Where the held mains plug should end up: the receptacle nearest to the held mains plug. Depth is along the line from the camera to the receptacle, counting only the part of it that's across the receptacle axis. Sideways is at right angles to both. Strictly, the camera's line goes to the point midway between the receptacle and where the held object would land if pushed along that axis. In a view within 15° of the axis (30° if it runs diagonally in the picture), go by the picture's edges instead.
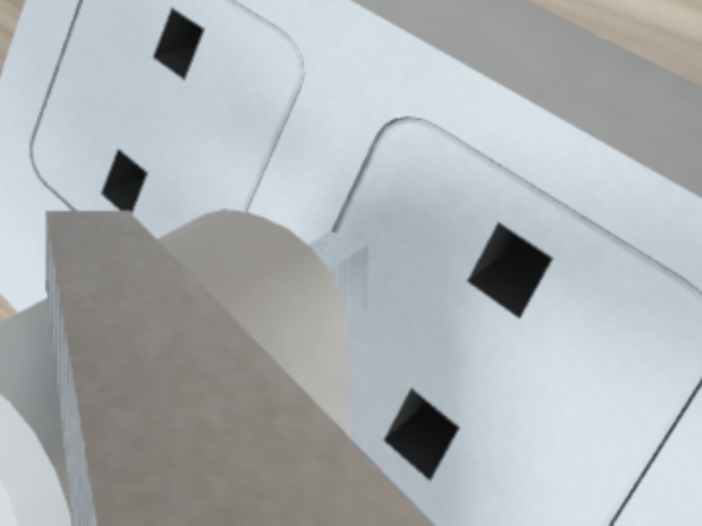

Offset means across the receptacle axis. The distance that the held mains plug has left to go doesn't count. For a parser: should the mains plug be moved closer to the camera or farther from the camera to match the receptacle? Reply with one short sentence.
It should be moved closer to the camera.

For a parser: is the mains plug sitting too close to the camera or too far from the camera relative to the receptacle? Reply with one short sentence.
It is too far from the camera.

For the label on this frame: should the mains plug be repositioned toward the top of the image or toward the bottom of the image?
Bottom

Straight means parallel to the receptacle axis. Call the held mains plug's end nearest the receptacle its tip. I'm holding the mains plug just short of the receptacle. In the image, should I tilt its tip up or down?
Down

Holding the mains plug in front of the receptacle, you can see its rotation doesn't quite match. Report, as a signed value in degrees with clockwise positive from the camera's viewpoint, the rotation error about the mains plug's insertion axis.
-23 degrees

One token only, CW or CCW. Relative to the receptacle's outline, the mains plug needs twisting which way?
CW
